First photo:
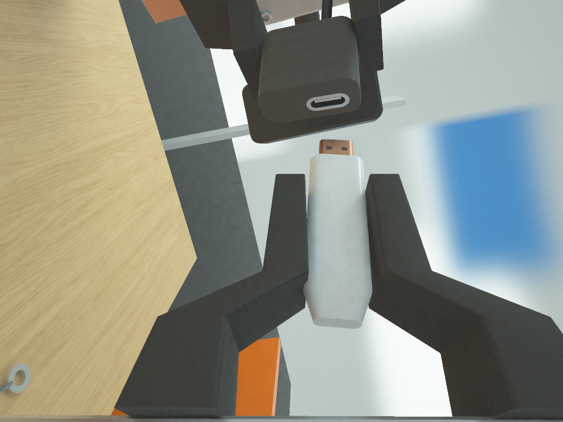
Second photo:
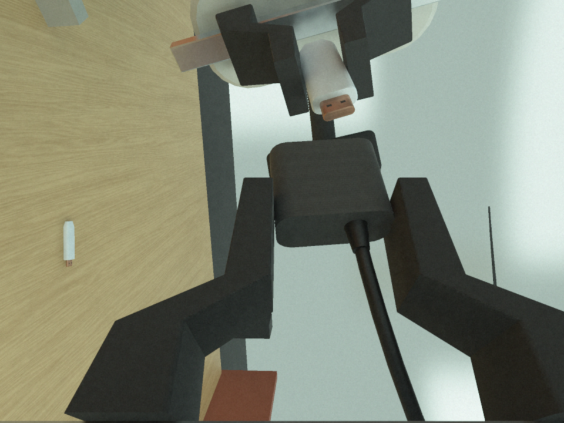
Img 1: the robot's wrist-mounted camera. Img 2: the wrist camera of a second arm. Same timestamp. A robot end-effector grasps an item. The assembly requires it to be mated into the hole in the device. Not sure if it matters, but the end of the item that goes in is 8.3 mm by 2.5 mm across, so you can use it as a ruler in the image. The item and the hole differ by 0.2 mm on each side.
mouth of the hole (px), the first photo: (327, 102)
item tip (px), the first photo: (336, 142)
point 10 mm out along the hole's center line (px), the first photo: (328, 134)
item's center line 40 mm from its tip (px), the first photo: (337, 289)
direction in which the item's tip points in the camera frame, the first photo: [0.08, -0.79, 0.61]
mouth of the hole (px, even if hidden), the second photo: (338, 153)
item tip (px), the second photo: (339, 114)
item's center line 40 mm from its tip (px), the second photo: (317, 54)
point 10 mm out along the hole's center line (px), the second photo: (332, 126)
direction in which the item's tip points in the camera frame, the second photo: [0.07, 0.67, -0.74]
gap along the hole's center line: 9.5 mm
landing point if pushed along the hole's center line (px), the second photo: (345, 140)
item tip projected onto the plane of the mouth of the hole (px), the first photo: (334, 113)

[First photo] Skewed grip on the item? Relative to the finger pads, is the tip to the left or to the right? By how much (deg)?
right, 4°

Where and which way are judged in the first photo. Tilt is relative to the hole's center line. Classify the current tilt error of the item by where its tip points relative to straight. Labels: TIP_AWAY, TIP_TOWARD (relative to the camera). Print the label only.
TIP_AWAY

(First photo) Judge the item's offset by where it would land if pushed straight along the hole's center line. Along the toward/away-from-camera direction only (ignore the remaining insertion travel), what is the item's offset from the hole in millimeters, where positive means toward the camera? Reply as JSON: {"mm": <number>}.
{"mm": -4.2}

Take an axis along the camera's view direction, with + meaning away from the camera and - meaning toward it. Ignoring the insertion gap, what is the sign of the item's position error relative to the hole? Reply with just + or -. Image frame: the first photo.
+

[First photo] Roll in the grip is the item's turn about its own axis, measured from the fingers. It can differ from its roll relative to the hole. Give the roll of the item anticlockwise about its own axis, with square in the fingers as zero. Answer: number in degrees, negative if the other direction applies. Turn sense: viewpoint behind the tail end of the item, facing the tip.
-1

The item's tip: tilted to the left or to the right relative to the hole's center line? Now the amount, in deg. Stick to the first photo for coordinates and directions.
right, 1°

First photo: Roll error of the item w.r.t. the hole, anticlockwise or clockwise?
clockwise

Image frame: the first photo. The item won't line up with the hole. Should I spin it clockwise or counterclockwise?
Spin it 15° counterclockwise.

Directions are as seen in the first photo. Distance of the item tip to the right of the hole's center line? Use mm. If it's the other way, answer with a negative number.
1.7
